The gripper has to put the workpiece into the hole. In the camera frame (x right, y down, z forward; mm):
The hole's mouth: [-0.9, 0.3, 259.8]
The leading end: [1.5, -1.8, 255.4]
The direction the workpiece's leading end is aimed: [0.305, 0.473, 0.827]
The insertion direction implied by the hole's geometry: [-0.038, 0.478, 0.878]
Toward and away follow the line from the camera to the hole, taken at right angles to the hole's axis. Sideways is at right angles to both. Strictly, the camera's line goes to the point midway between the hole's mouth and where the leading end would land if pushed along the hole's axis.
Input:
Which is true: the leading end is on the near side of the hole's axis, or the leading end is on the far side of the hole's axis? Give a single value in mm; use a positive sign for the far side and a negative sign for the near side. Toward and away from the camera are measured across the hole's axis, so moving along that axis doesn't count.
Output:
-0.2

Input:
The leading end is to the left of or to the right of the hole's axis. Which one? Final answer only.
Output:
right

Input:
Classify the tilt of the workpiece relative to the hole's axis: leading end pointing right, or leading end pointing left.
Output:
right
